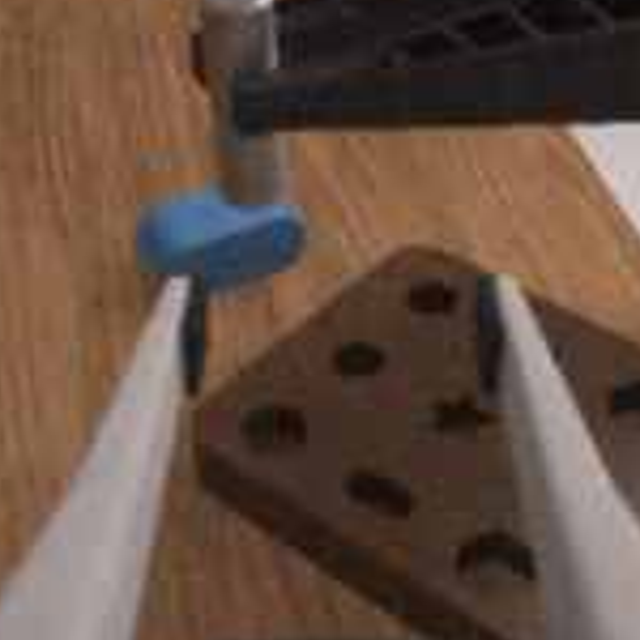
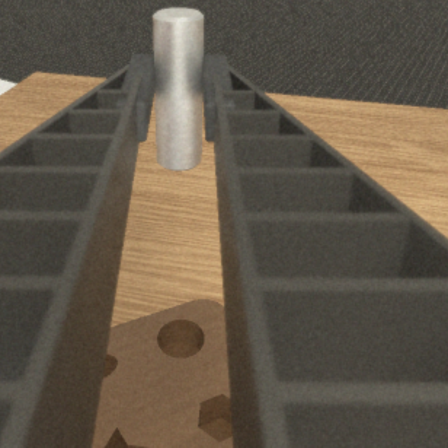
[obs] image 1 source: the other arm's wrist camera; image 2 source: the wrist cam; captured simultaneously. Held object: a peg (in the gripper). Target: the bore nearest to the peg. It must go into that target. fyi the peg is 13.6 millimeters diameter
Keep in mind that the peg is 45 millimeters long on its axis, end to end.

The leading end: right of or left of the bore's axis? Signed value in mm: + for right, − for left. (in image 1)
-0.8
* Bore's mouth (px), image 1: (274, 429)
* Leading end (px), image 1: (252, 193)
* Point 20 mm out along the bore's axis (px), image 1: (269, 368)
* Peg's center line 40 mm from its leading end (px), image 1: (236, 15)
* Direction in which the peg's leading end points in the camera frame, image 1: [0.02, 0.74, 0.67]
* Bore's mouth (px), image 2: (180, 338)
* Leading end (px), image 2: (179, 161)
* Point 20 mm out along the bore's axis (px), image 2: (180, 293)
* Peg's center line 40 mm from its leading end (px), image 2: (178, 30)
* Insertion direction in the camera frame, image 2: [-0.01, 0.92, 0.38]
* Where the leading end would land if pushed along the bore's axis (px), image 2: (179, 335)
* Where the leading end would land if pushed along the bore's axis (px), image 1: (271, 431)
